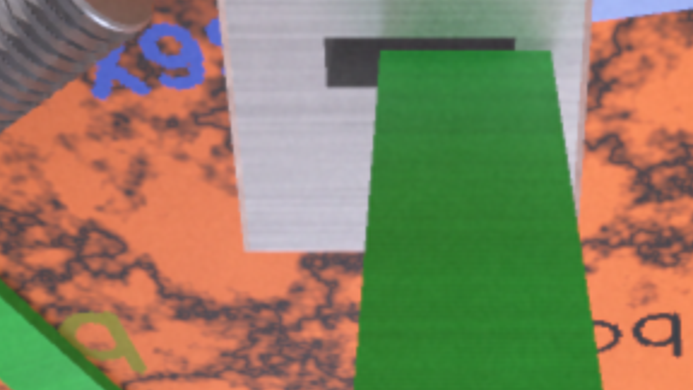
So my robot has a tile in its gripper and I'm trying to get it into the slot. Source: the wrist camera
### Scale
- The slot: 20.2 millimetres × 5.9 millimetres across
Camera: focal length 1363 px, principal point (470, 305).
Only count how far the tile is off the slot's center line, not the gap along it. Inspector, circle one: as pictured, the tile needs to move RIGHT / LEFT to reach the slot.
Left
